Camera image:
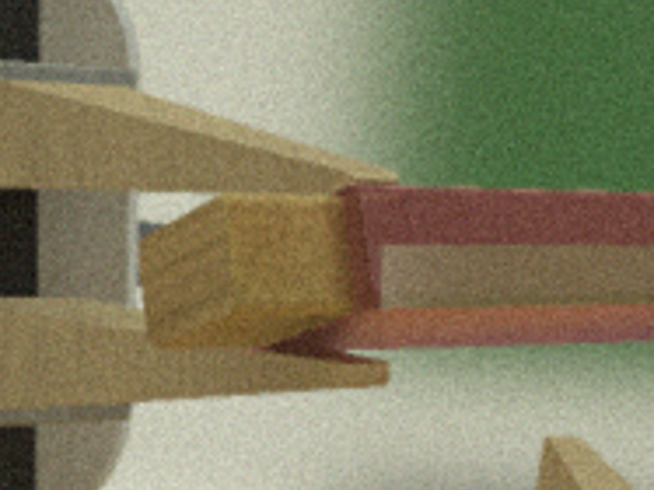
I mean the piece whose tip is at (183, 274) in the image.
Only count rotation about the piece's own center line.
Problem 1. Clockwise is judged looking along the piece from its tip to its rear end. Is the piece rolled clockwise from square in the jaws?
no

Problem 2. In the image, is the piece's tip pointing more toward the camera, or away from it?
toward

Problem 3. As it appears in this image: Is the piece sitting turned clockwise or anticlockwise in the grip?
anticlockwise
